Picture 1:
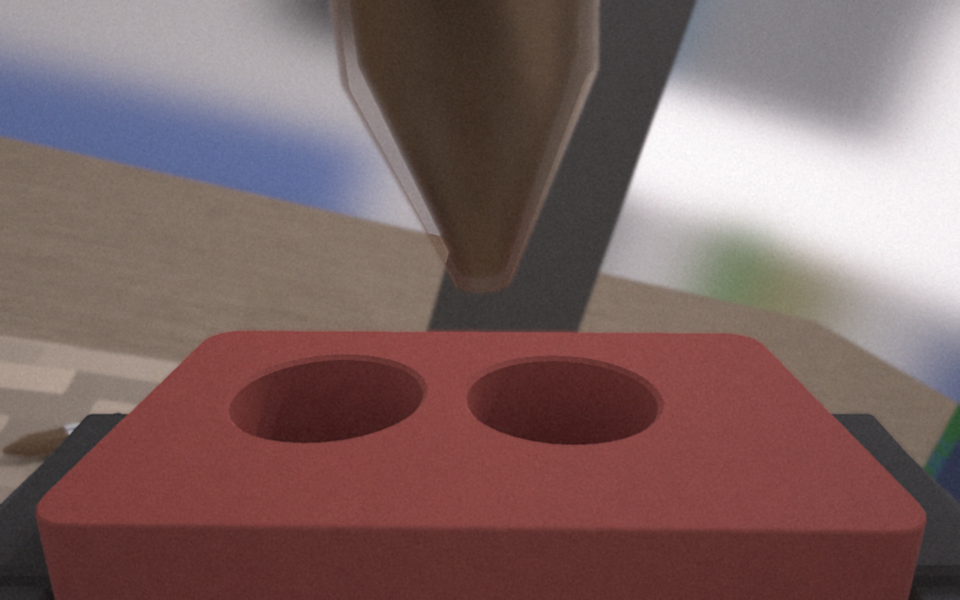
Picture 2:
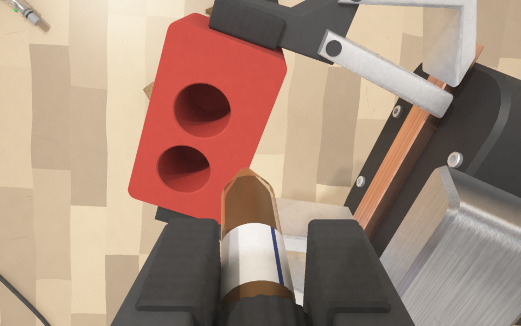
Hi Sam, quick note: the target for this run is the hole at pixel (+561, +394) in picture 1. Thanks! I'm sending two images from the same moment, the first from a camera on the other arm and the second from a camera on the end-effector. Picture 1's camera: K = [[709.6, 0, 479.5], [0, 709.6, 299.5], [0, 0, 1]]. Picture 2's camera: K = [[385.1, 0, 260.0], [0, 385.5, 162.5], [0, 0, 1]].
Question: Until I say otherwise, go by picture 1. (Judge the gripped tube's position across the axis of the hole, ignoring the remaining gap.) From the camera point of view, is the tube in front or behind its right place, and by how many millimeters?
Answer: In front, 16.2 mm

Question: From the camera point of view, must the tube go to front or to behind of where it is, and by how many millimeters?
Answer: To behind, 16.2 mm

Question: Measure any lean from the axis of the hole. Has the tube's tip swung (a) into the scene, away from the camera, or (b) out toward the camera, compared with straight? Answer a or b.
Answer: a

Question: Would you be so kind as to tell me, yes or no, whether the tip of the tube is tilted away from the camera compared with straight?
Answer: Yes

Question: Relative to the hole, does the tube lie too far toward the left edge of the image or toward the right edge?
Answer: It lies too far toward the left edge.

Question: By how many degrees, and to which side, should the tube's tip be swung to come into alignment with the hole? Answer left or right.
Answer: 3.1 degrees, left
